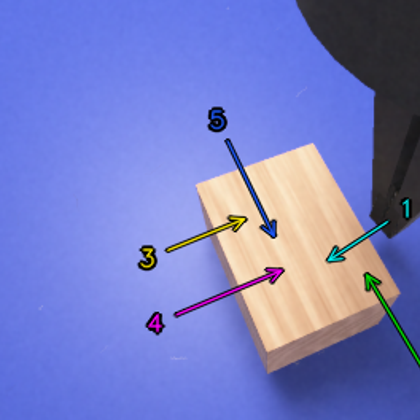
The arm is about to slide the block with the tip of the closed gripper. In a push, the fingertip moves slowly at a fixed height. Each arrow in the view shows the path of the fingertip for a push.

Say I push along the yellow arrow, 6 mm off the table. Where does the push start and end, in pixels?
From (167, 250) to (244, 219)

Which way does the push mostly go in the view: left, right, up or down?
right

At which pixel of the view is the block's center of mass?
(290, 257)

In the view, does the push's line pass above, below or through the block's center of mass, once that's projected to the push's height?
Above it

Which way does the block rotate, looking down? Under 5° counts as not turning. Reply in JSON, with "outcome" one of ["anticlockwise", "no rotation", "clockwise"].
{"outcome": "clockwise"}
